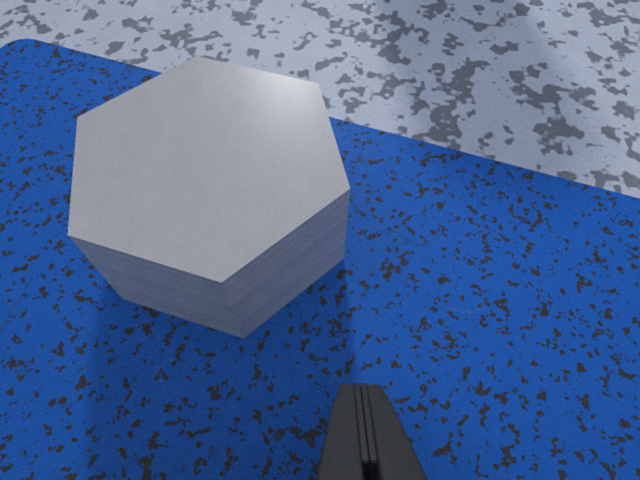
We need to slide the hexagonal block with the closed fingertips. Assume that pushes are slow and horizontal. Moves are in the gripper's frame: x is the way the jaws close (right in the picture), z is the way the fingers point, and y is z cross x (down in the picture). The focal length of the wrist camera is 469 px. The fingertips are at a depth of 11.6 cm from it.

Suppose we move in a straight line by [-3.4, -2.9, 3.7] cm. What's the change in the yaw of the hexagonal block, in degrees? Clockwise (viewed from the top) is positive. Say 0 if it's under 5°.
0
